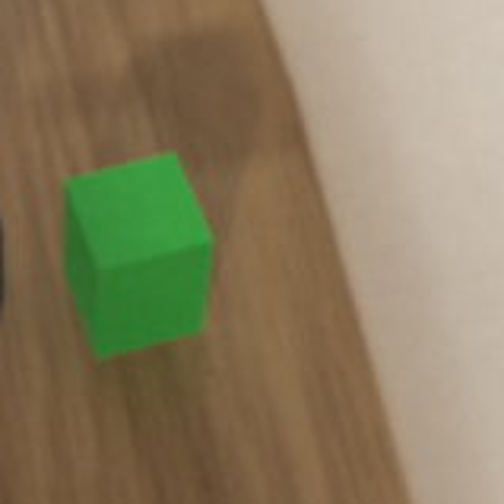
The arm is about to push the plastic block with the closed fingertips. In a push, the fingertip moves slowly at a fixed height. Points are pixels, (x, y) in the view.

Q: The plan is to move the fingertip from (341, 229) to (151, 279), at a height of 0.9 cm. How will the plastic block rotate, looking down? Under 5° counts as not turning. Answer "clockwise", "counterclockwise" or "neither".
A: neither
